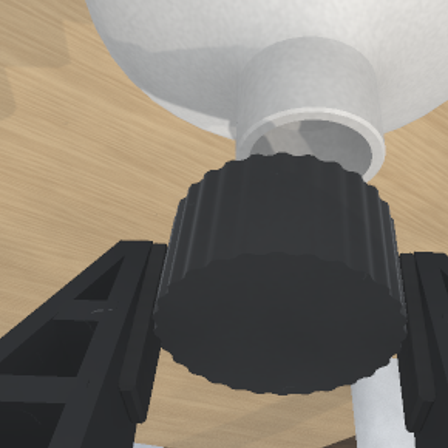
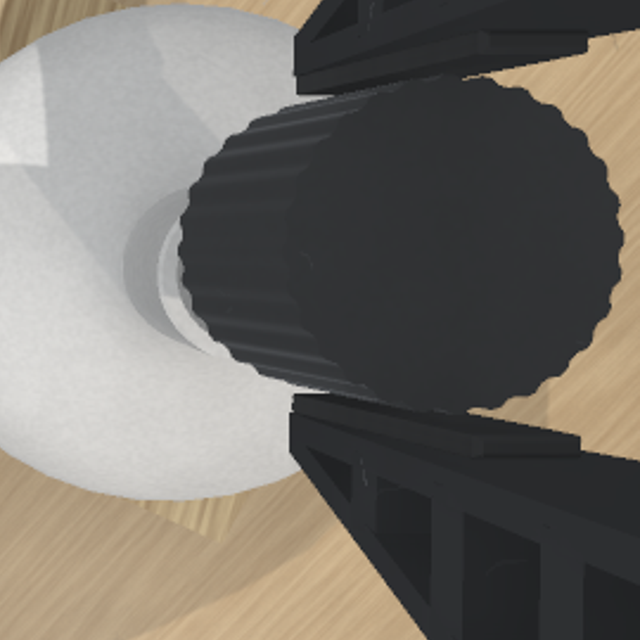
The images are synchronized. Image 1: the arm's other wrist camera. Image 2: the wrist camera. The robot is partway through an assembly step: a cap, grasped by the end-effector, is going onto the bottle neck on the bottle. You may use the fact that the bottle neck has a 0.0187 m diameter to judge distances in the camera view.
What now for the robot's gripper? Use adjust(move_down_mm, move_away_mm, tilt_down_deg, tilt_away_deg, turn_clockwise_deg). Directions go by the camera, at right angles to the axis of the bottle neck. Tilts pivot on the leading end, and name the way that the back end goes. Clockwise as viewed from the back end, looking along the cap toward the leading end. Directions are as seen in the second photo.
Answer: adjust(3.3, 0.4, 4, -12, 0)
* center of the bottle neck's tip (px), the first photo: (310, 160)
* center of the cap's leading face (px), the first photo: (284, 237)
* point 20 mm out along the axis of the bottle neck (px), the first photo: (316, 309)
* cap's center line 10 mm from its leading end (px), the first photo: (281, 309)
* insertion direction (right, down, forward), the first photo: [-0.02, -0.85, 0.53]
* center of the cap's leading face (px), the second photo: (320, 245)
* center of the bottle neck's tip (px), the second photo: (261, 273)
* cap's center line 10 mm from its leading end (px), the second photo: (417, 245)
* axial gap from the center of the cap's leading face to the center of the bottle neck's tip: 11.0 mm
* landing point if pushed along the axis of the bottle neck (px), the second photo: (263, 240)
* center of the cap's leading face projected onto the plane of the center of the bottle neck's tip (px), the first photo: (283, 160)
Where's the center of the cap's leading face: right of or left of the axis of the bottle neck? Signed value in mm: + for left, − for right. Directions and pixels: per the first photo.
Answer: 3.4
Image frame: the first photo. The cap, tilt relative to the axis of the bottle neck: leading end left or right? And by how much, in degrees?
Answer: 2° right
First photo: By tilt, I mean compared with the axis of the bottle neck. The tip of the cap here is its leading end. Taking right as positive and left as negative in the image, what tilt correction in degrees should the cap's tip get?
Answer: -2°
